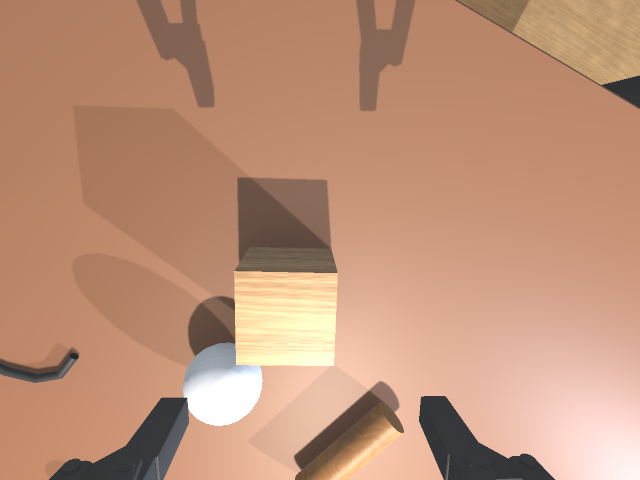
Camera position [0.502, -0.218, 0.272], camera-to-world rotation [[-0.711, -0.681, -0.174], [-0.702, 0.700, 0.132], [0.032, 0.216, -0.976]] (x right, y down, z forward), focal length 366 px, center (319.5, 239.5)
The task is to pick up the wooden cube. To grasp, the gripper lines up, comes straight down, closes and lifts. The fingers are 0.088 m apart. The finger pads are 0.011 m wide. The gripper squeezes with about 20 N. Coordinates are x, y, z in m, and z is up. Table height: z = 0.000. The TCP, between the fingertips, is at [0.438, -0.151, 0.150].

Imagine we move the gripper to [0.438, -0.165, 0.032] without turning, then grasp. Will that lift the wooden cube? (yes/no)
no

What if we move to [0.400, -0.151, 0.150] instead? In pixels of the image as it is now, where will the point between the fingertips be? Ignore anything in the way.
[372, 465]

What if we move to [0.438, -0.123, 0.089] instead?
[270, 368]
